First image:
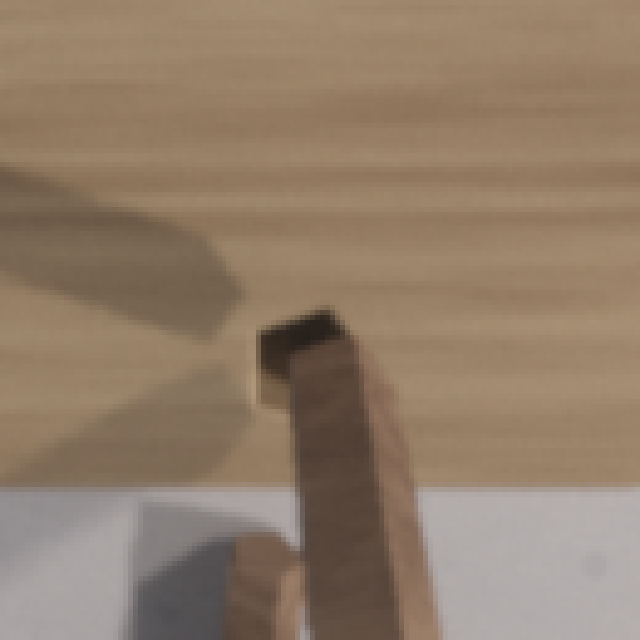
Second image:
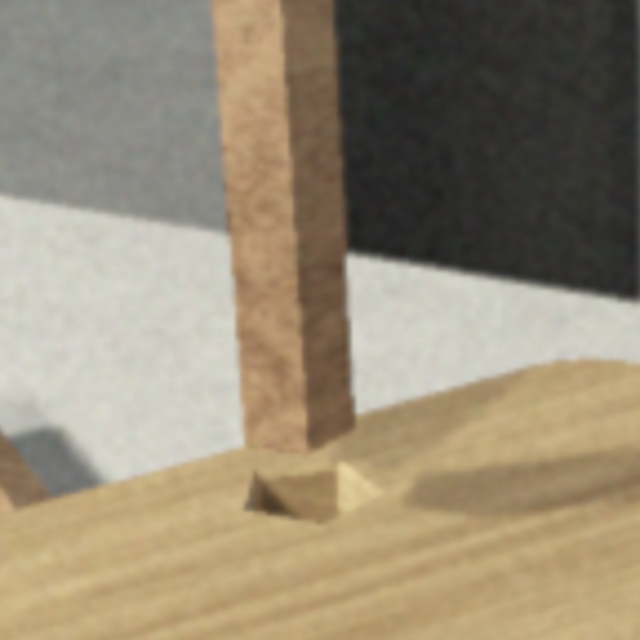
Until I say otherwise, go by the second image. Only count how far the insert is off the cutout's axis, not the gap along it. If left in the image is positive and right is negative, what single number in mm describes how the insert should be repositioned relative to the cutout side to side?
-0.9 mm
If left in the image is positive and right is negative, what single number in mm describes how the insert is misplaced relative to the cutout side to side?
+0.9 mm
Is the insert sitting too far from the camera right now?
No
